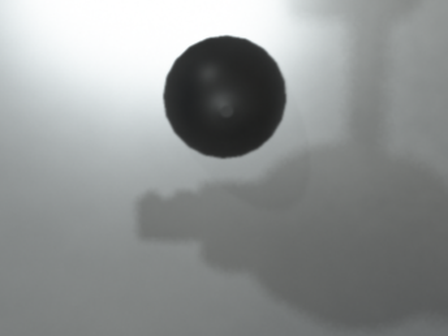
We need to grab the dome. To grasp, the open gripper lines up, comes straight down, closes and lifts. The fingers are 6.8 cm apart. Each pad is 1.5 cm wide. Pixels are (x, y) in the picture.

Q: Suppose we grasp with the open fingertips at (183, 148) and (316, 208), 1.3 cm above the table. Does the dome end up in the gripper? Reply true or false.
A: false
